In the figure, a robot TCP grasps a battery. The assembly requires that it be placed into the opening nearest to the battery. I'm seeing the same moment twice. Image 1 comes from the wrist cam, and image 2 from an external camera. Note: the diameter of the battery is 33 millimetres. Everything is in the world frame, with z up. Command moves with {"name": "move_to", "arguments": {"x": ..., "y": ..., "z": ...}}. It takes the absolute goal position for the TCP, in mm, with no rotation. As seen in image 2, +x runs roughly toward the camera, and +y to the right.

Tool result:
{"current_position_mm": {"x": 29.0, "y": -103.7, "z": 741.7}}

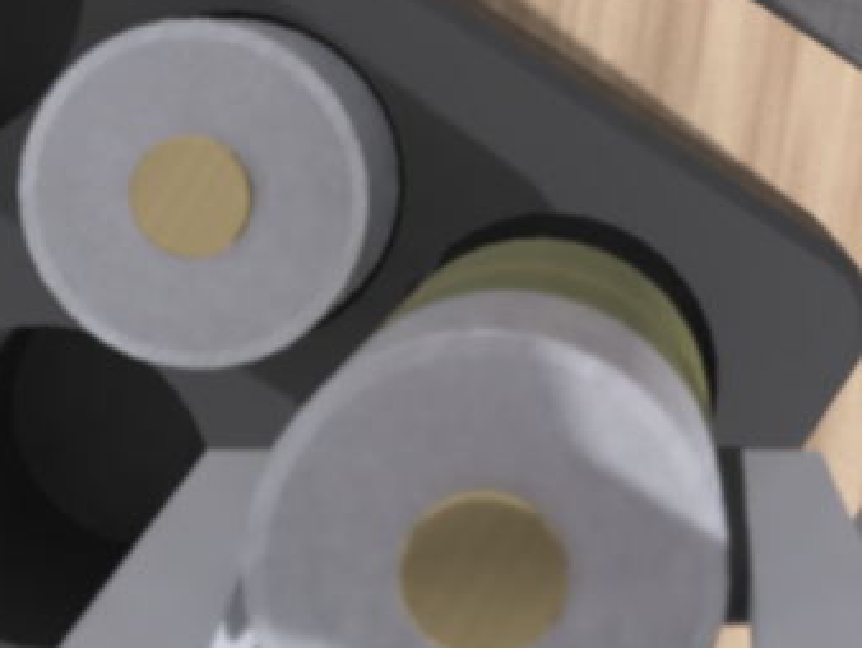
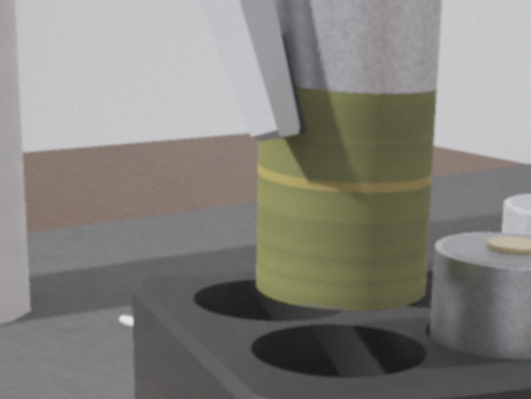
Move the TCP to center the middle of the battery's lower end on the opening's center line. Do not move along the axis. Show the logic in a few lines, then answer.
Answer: Now at {"x": 29.0, "y": -103.7, "z": 741.7}
Move by {"x": 0.6, "y": 0.1, "z": 0.0}
x: 29.0 + 0.6 = 29.6
y: -103.7 + 0.1 = -103.6
z: 741.7 + 0.0 = 741.7
Answer: {"name": "move_to", "arguments": {"x": 29.6, "y": -103.6, "z": 741.7}}

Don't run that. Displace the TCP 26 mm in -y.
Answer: {"name": "move_to", "arguments": {"x": 29.0, "y": -129.7, "z": 741.7}}
